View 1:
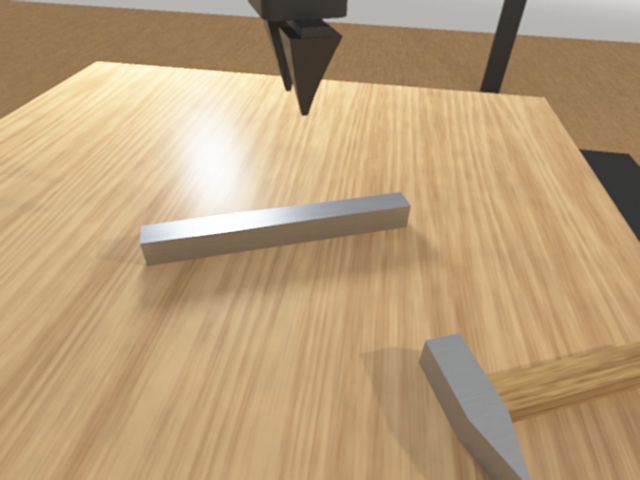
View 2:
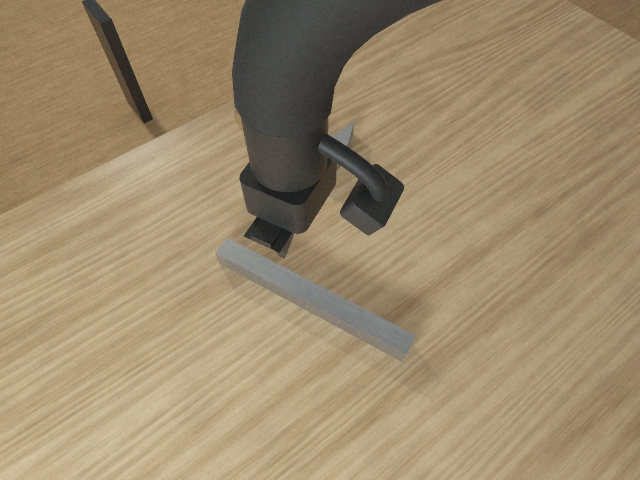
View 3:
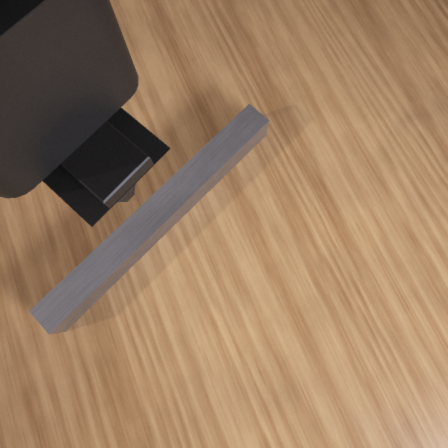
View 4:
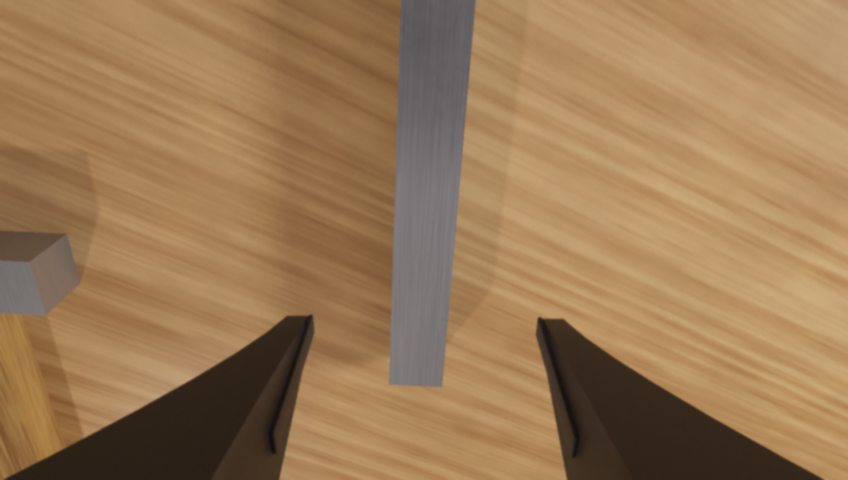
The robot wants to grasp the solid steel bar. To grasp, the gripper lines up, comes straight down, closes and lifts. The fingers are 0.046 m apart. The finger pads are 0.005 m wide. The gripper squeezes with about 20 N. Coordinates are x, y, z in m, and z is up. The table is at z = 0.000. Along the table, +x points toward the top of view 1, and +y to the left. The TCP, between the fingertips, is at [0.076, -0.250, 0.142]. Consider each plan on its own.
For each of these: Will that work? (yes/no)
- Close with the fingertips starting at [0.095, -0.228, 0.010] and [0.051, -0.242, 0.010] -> yes
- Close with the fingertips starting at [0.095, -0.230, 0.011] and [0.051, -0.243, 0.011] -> yes
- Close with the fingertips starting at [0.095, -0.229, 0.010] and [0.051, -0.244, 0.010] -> yes
